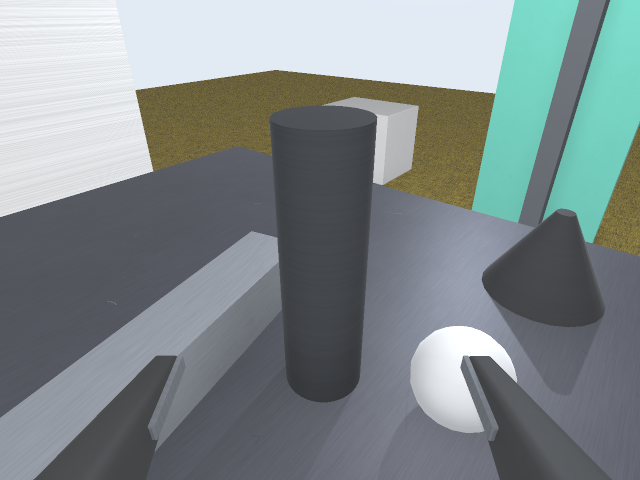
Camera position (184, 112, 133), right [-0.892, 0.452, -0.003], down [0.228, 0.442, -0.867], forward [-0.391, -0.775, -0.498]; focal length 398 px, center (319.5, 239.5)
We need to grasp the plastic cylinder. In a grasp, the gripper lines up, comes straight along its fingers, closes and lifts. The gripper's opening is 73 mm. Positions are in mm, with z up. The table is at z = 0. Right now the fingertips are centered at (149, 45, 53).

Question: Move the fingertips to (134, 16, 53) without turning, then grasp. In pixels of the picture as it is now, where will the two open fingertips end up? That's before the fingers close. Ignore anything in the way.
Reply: (215, 286) and (433, 287)

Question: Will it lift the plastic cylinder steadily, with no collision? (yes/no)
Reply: no
